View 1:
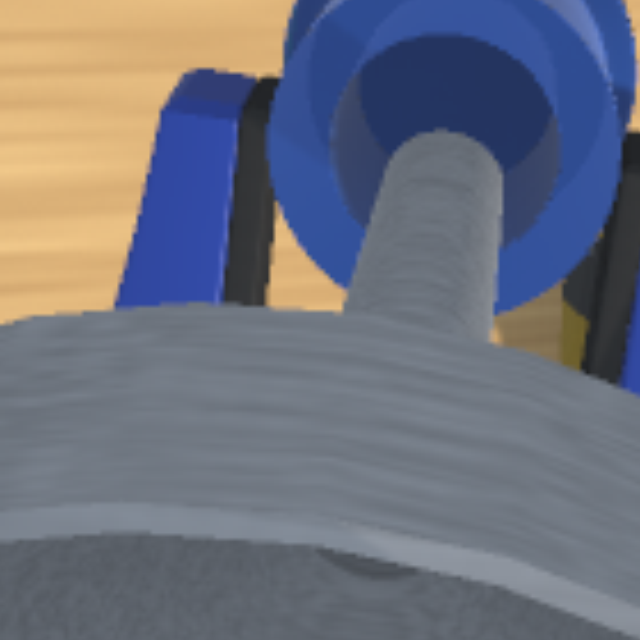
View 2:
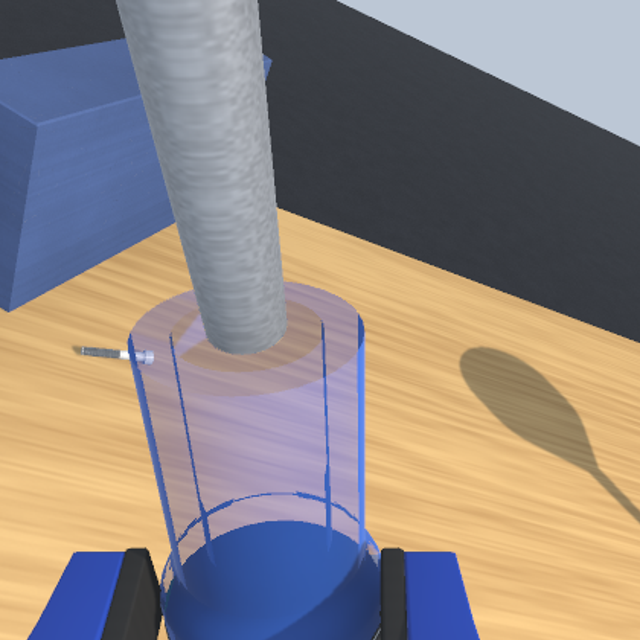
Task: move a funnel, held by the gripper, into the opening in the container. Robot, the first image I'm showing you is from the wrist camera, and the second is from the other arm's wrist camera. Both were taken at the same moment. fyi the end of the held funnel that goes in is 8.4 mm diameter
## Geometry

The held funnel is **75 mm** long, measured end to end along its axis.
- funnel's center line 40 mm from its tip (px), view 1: (366, 581)
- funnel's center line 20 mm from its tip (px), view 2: (202, 81)
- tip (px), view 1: (443, 186)
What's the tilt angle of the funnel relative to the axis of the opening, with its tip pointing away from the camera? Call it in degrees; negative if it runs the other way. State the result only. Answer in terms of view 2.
12.9
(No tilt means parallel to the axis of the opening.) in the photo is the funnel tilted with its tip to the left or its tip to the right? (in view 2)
right
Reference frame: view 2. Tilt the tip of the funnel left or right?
Left
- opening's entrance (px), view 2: (247, 331)
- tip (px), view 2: (246, 326)
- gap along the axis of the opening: 1.5 mm
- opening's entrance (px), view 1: (444, 150)
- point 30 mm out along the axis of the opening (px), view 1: (421, 268)
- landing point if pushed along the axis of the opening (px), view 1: (444, 181)
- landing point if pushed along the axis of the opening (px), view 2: (248, 341)
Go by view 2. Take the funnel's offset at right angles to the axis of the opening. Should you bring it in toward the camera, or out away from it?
Out away from it
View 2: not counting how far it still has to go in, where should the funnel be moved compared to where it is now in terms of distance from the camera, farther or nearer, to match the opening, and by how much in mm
farther, 1.8 mm
